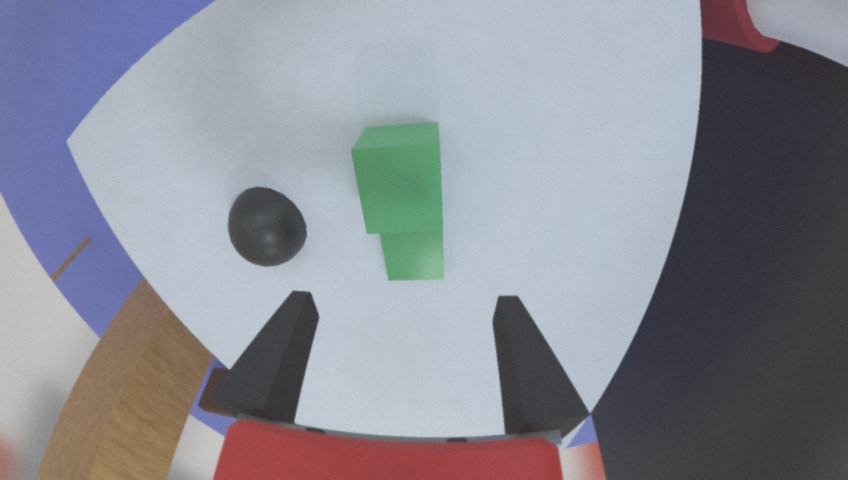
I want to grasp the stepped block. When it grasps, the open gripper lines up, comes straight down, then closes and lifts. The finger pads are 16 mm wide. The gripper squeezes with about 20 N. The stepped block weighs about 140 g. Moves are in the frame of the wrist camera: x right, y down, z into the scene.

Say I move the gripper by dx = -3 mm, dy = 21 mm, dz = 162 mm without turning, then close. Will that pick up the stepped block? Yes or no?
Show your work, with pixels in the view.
Open fingertips: (373, 291) and (451, 292)
Their height above the table: 9 mm
Way in: clear.
Between the pads: nothing. They close 7 mm to the side of it.
Answer: No

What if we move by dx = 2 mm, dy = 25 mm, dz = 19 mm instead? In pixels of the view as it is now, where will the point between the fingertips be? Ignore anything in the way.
(411, 350)

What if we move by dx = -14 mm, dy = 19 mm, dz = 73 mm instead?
(389, 312)
